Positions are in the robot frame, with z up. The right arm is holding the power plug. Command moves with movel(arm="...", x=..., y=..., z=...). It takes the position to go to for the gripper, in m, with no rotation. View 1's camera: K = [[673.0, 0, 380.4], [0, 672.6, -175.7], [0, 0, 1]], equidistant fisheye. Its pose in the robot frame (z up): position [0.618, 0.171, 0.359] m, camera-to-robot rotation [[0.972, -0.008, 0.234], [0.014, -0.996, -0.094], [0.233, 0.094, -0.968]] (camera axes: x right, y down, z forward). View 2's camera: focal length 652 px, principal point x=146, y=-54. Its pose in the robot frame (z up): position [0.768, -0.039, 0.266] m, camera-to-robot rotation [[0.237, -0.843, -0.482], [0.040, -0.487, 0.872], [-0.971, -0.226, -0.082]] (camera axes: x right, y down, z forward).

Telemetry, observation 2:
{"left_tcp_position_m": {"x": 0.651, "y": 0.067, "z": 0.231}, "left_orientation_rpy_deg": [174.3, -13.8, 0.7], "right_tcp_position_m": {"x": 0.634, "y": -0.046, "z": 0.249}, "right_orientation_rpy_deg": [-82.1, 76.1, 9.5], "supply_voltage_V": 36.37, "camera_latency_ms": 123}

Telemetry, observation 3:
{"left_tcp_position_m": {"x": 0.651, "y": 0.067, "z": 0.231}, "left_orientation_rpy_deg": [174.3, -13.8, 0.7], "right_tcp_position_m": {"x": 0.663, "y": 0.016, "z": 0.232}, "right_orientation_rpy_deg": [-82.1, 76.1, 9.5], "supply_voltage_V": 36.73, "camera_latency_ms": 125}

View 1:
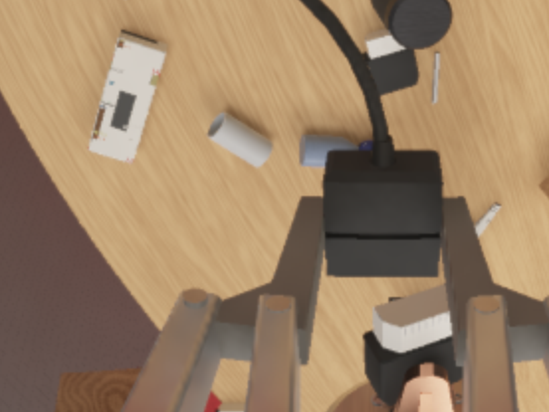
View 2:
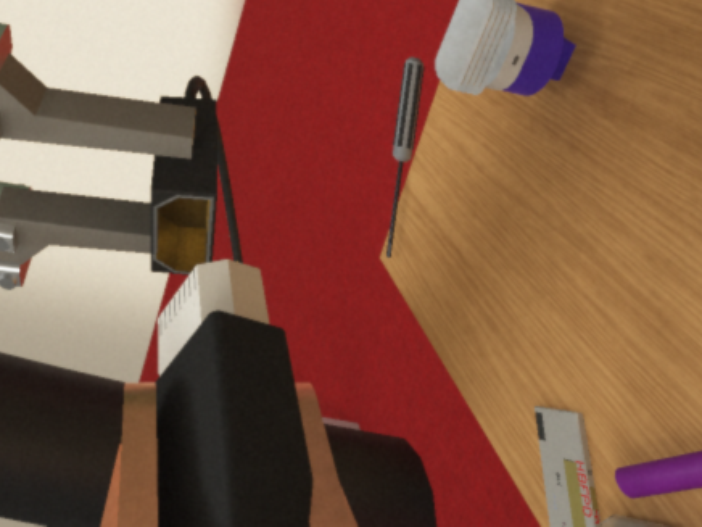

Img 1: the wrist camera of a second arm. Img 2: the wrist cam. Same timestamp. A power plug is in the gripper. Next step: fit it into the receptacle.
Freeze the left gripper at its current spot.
movel(arm="left", x=0.651, y=0.067, z=0.231)
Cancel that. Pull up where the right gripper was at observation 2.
{"x": 0.634, "y": -0.046, "z": 0.249}
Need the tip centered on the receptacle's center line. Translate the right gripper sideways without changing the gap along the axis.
movel(arm="right", x=0.652, y=0.016, z=0.234)
